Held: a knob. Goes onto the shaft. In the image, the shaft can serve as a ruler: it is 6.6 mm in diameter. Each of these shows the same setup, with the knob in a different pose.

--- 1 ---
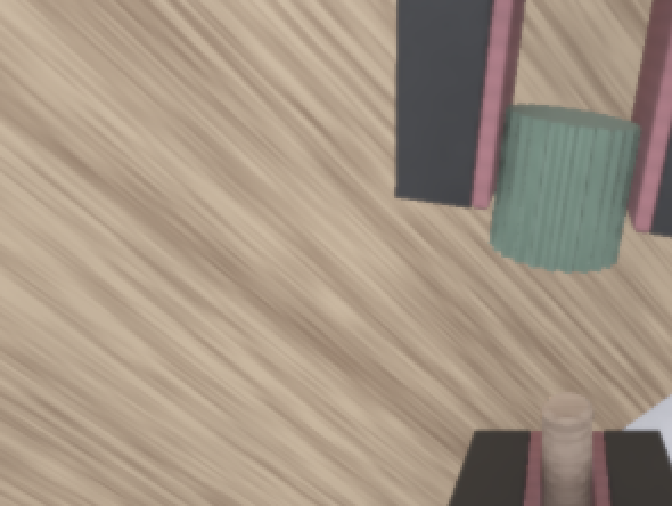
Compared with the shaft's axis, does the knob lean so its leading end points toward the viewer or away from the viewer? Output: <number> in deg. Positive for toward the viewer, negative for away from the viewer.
2.4
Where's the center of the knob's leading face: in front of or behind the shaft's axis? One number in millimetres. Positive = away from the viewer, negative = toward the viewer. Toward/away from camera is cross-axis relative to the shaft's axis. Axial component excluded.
3
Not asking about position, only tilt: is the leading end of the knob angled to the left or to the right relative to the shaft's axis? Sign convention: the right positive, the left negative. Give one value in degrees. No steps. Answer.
-8.7

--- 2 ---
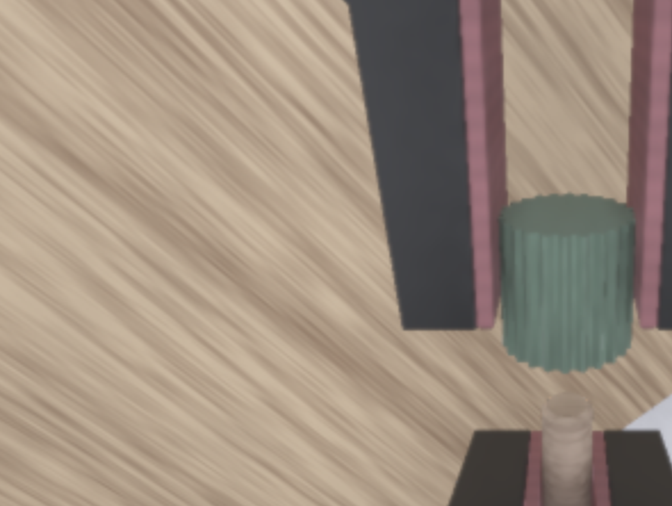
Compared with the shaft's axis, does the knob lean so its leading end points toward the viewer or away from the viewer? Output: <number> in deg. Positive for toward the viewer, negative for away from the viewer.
0.0
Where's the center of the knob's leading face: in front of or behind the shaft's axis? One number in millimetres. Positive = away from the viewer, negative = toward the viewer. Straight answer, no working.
0
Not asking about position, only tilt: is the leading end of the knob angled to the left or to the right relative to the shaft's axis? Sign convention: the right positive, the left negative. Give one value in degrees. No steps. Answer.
0.0

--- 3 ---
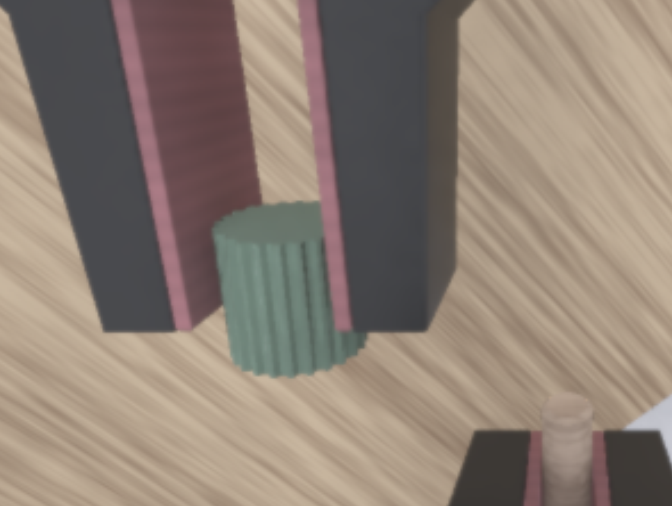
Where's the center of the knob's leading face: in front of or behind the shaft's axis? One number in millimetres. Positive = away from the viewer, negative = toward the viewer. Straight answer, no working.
8
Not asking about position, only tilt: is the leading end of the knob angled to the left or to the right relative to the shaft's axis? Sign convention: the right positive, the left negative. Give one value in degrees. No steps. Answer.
-2.9

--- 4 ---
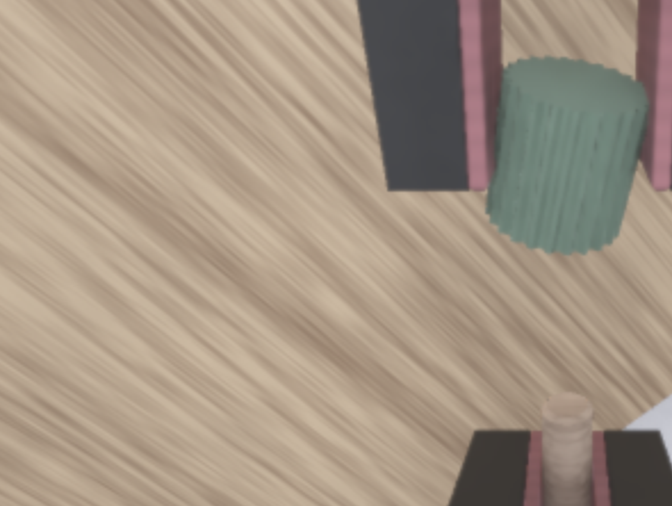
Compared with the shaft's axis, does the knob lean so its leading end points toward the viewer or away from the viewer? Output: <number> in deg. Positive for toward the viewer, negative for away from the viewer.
-12.8
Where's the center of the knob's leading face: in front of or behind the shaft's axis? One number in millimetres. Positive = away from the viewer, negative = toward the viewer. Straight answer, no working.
1
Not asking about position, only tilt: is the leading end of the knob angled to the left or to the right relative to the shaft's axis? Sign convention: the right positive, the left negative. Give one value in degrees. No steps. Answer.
-10.1

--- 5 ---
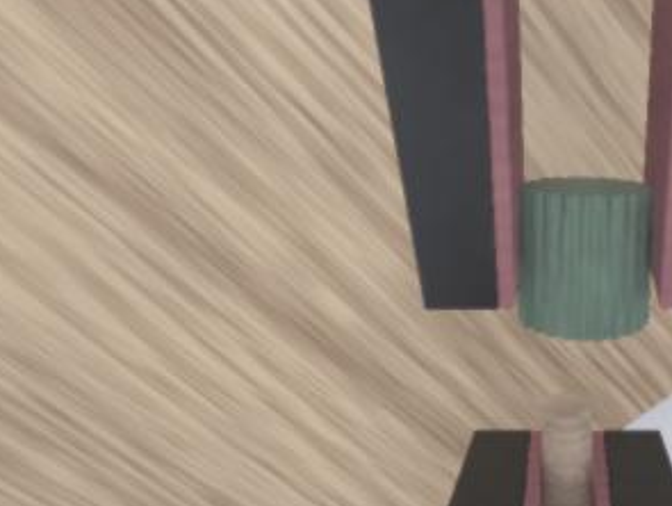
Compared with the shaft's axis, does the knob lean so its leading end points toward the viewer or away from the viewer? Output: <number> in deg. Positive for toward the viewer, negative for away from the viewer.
7.4
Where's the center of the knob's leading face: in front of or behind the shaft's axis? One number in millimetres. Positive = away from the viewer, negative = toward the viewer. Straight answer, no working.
1
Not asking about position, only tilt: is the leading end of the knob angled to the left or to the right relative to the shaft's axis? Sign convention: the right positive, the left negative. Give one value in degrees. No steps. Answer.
-0.9
